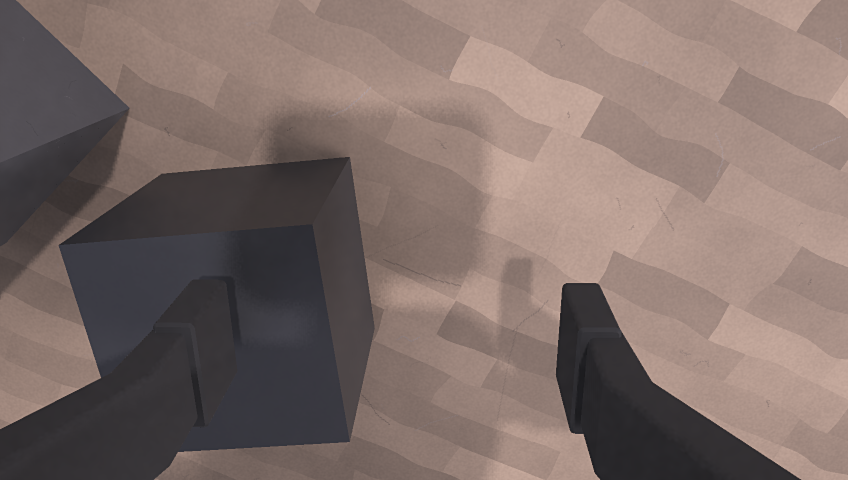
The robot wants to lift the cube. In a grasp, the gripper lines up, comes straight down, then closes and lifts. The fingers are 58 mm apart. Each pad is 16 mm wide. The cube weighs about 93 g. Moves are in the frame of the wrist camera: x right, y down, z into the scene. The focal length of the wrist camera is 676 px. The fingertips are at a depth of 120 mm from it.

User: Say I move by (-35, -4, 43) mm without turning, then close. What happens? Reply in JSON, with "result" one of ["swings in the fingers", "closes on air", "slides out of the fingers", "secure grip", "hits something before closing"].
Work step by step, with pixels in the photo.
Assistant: Open fingertips: (138, 287) and (375, 289)
Their height above the table: 12 mm
Way in: clear.
The fingers overlap it by 35 mm from their tips.
Width at the pads: 48 mm
Once gripped, the pads press on it about 5° from head-on.
Weight: about 93 g
Center of mass: (246, 294), 4 mm horizontally from the middle of where it's gripped
The pads can hold that.
Answer: {"result": "secure grip"}

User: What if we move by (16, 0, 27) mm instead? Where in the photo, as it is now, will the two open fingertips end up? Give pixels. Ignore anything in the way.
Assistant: (342, 311) and (609, 314)

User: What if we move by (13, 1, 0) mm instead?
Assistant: (304, 334) and (631, 338)
